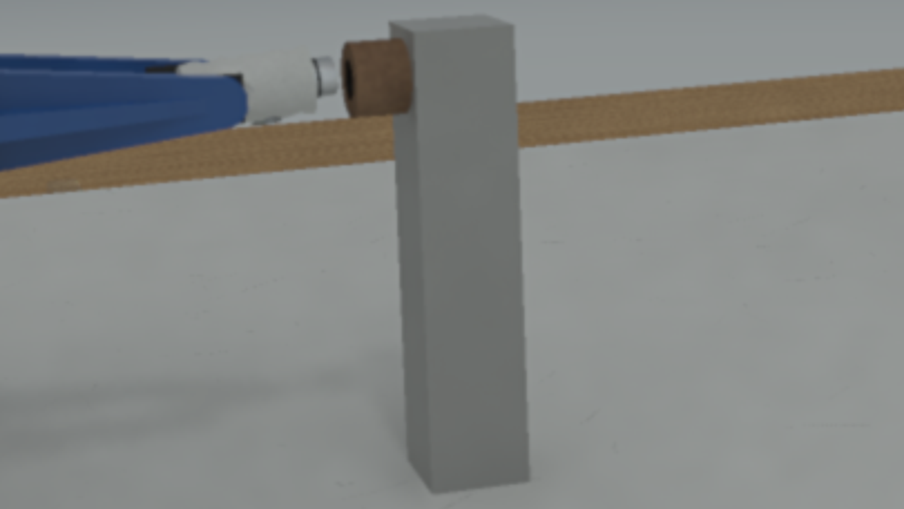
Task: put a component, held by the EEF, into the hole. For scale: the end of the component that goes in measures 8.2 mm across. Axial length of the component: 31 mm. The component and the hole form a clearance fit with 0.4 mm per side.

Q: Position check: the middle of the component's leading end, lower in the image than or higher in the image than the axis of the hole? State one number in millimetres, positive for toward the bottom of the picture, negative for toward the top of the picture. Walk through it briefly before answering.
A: Tip at (332, 75), hole at (348, 79)
Gap along the axis ≈ 4.1 mm
Pushed straight in, it lands at (351, 73)
Its miss has a component of 6.0 px toward the top of the picture
Scale that way ≈ 4.82 px/mm
Offset = 6.0 / 4.82 = 1.2 mm
=> -1.2

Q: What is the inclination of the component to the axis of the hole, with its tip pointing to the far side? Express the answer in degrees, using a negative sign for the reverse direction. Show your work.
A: If it were straight, the component would be seen about 78° from end-on
It's seen about 78° from end-on
Its tail end leans 78 - 78 = 0°
=> 0
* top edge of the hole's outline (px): (347, 58)
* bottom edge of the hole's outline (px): (350, 101)
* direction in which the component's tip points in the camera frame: [0.96, -0.14, 0.22]
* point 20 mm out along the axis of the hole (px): (254, 87)
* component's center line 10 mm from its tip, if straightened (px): (285, 78)
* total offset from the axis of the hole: 3.7 mm
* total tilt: 4 degrees
